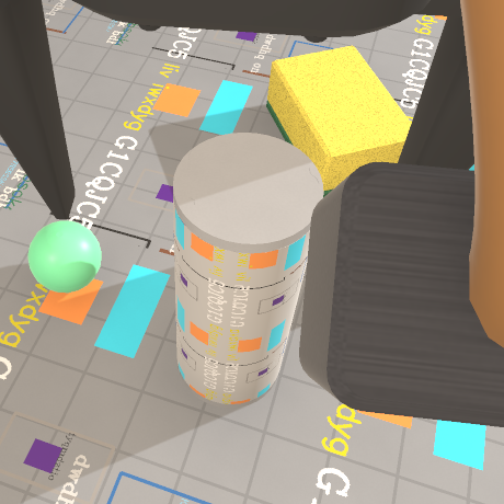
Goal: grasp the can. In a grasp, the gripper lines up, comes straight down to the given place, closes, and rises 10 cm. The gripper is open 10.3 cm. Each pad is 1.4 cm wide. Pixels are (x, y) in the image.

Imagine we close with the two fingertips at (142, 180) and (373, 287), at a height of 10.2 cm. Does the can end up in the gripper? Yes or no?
Yes
